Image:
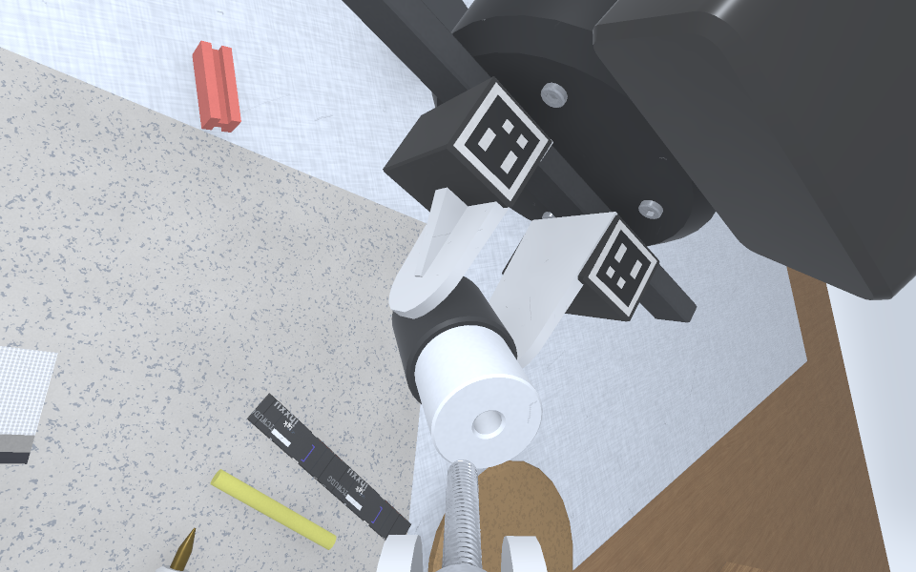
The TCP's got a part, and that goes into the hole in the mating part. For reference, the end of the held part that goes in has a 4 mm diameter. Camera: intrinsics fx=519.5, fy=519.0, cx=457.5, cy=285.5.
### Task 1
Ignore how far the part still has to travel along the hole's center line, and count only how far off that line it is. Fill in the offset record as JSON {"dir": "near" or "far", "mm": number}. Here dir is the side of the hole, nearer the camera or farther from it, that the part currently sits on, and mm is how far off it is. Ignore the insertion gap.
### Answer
{"dir": "near", "mm": 6.3}
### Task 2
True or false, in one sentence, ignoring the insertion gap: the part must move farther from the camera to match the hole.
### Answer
True, it must move farther from the camera.
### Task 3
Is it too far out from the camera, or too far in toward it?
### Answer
Too far in toward the camera, 6.3 mm.
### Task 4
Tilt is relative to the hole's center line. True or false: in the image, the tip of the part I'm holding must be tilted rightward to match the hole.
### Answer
False
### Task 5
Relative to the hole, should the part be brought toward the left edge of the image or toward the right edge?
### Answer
It should be brought toward the right edge.
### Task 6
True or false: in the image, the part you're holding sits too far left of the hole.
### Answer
True
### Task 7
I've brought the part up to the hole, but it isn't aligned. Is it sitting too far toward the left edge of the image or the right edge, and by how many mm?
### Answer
The left edge, 6.0 mm
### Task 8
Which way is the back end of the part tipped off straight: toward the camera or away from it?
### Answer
The back end is tipped toward the camera.
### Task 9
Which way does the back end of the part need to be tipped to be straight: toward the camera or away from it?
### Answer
The back end needs to be tipped away from the camera.
